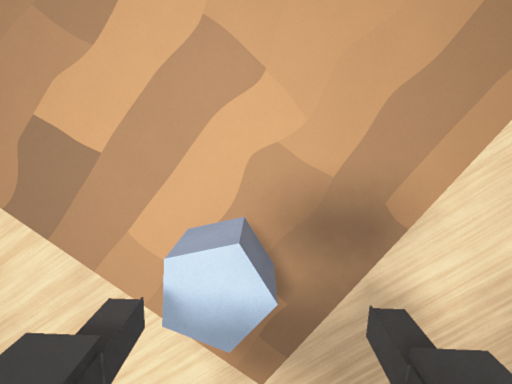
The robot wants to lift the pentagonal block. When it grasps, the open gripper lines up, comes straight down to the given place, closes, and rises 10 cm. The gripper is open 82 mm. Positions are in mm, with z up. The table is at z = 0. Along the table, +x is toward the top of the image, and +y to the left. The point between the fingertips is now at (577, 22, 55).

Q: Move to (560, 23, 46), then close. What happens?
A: The fingers miss it, and close on air.

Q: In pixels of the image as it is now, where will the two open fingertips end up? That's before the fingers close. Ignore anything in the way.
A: (154, 335) and (353, 343)

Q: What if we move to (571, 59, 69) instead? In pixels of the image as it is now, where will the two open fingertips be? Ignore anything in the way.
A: (17, 353) and (267, 363)
